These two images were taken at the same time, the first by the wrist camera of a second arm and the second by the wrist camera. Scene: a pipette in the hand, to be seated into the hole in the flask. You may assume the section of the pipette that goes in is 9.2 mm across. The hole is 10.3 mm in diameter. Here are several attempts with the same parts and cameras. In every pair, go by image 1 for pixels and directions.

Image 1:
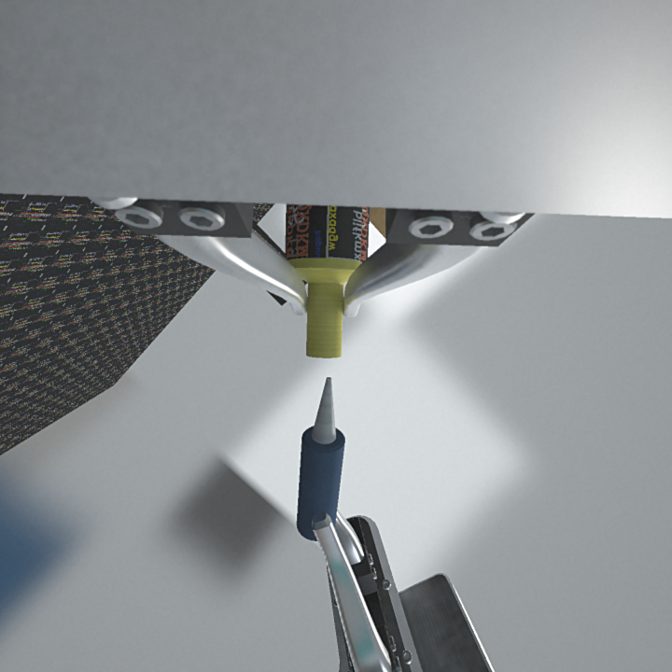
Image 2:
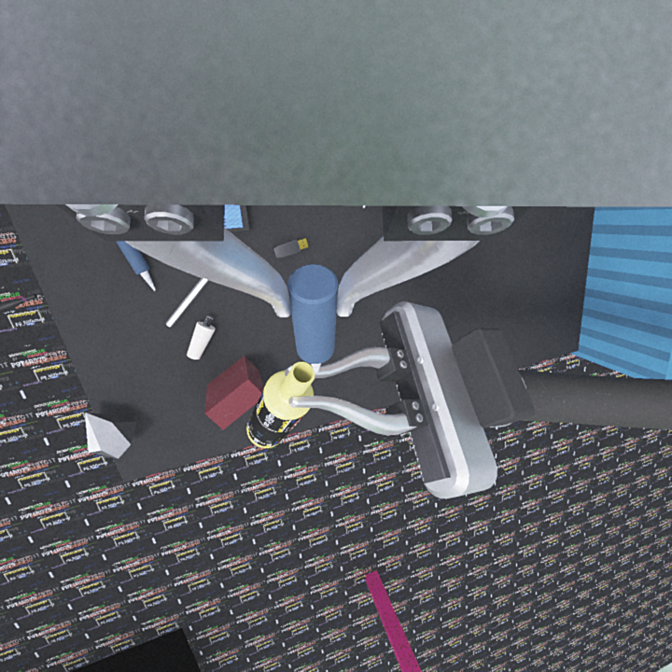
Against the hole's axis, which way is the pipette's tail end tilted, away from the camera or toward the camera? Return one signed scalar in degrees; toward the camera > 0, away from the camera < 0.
-17
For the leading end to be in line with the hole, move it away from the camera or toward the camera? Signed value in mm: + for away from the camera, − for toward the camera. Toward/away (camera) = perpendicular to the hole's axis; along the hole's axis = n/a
4.8
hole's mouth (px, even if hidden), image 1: (323, 355)
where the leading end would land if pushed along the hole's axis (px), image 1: (329, 357)

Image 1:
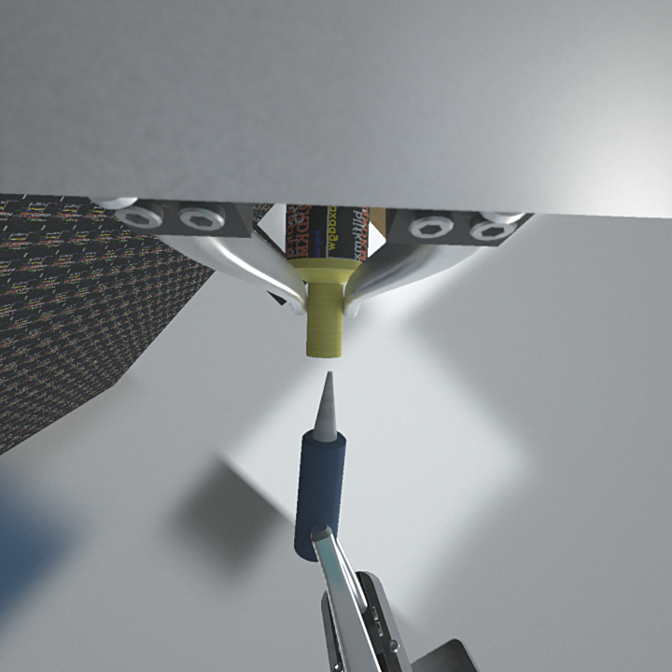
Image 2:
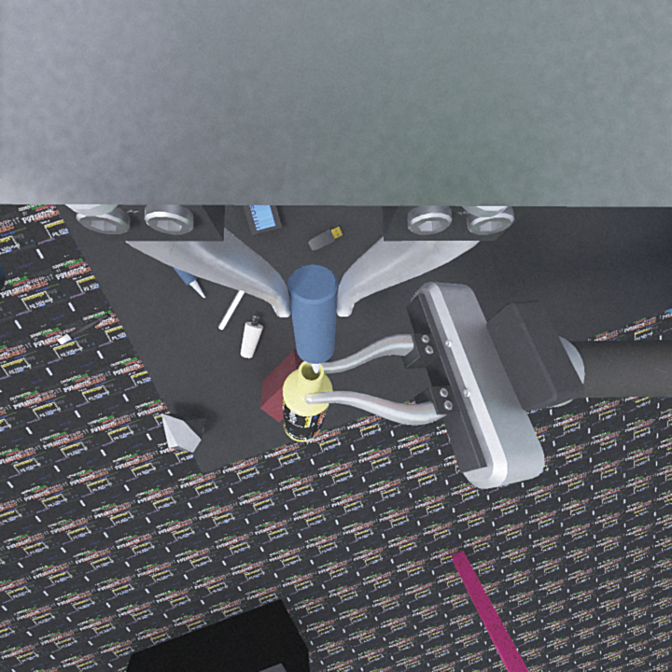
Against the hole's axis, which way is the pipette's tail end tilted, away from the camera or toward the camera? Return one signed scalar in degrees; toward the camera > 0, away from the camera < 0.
-5
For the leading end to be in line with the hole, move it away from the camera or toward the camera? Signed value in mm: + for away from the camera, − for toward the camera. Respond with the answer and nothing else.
1.9
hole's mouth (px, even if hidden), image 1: (323, 355)
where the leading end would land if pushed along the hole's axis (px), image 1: (330, 356)

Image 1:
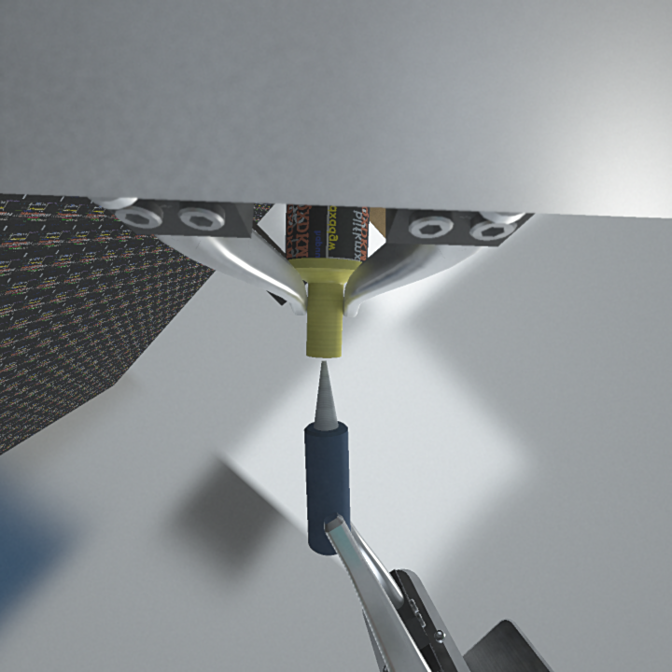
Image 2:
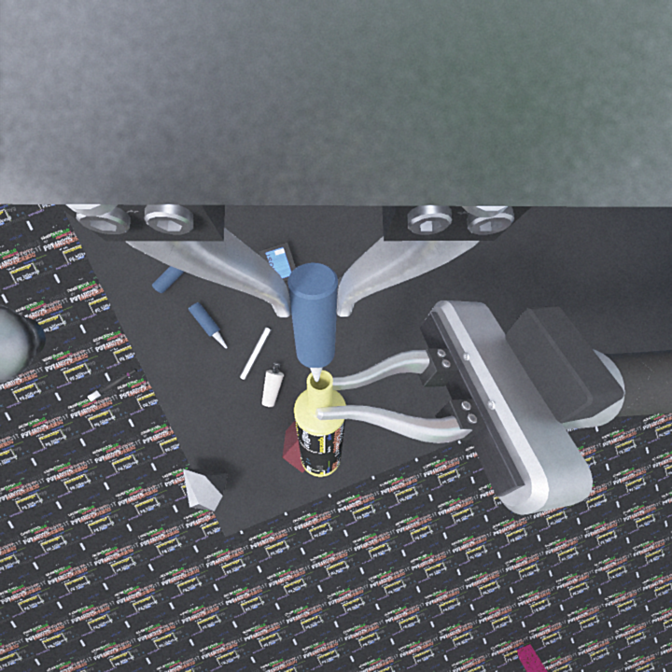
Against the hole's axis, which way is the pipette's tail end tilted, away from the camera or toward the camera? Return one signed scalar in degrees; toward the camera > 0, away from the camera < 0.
-1
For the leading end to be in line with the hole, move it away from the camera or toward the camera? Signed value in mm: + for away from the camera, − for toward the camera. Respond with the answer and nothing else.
-1.6
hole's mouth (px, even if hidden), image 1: (323, 355)
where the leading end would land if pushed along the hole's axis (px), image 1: (324, 355)

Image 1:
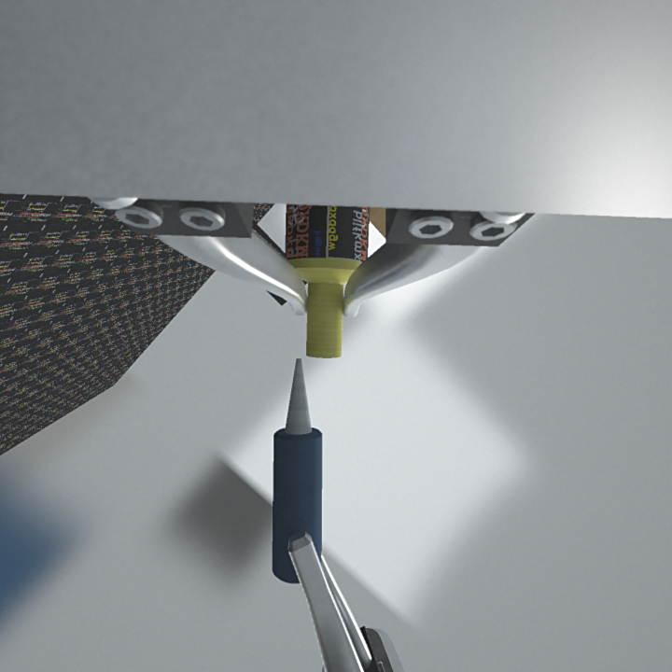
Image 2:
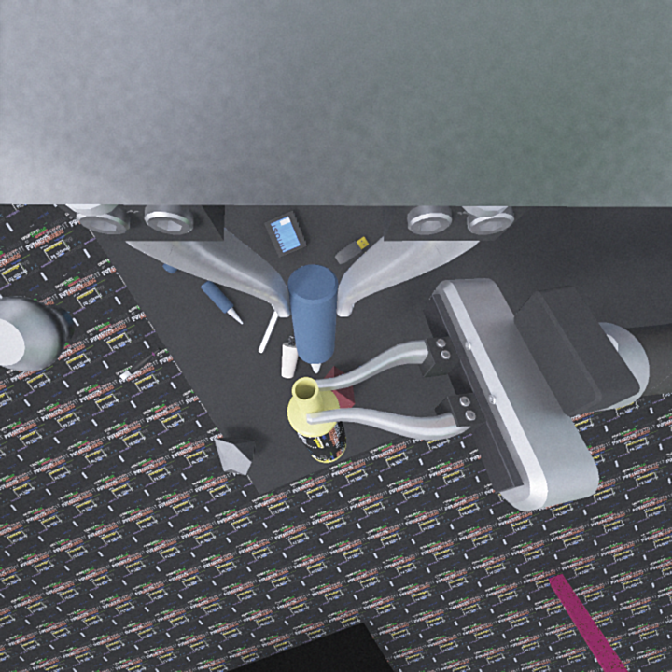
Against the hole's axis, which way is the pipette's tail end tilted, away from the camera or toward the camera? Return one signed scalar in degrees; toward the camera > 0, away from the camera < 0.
6
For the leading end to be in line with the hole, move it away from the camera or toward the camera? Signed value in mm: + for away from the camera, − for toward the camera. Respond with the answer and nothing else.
6.6
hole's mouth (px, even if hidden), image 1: (323, 355)
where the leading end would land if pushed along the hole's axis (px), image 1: (299, 357)

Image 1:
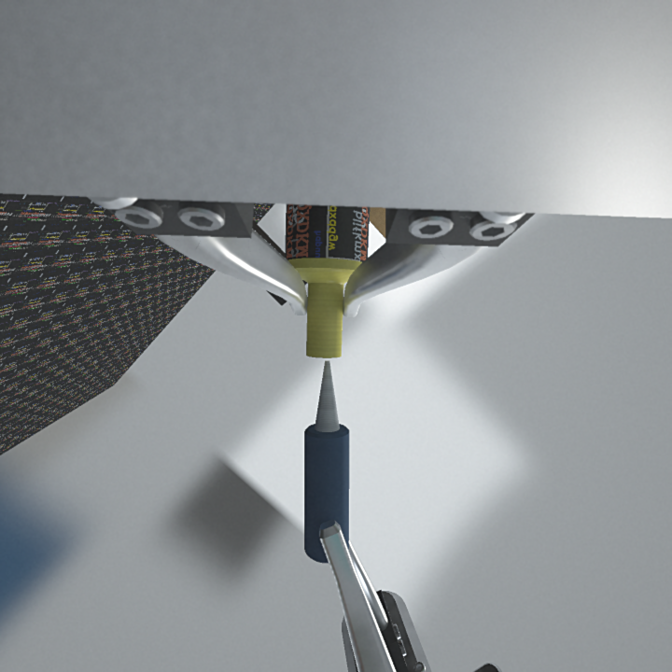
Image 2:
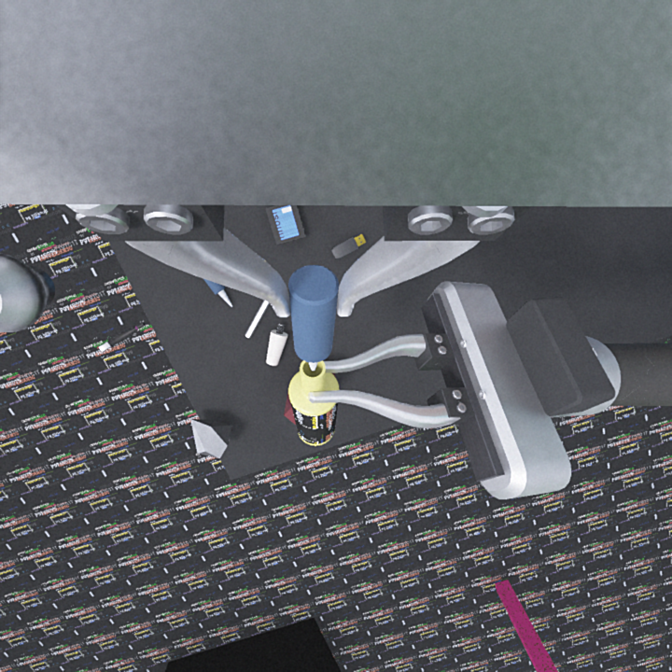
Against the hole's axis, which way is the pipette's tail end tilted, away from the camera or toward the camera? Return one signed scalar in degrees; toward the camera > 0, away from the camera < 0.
1
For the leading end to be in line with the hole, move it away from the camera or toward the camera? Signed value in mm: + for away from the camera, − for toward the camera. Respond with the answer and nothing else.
0.1
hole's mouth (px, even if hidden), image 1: (323, 355)
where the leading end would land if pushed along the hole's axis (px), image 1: (327, 355)

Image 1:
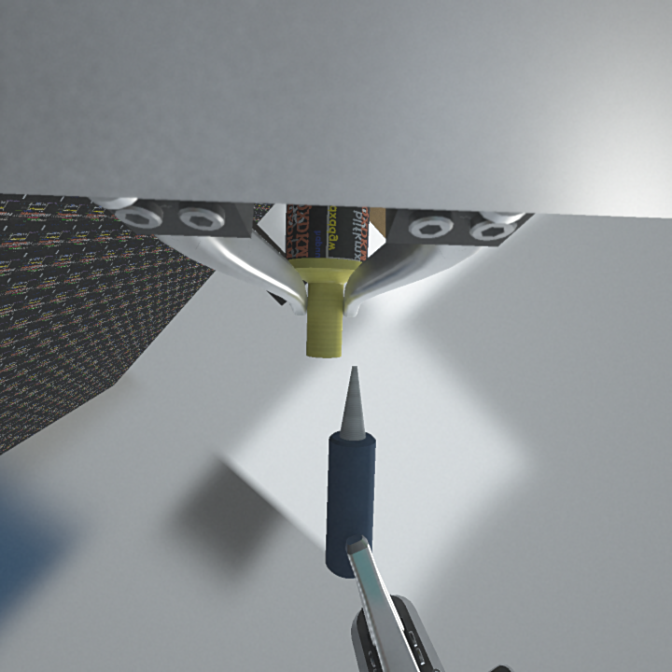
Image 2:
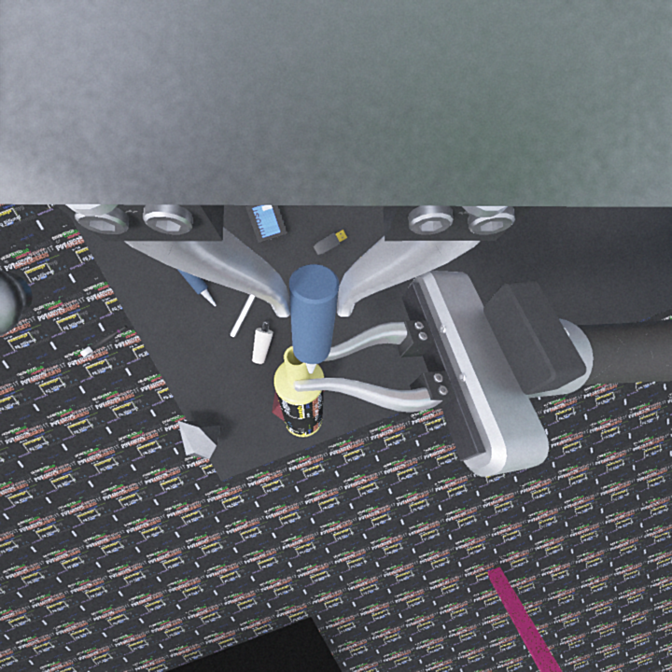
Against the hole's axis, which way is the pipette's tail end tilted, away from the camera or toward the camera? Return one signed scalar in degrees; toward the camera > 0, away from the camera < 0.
2
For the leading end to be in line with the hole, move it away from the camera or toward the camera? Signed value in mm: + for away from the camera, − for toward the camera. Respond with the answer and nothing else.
5.4
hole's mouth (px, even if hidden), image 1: (323, 355)
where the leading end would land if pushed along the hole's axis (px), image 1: (355, 358)
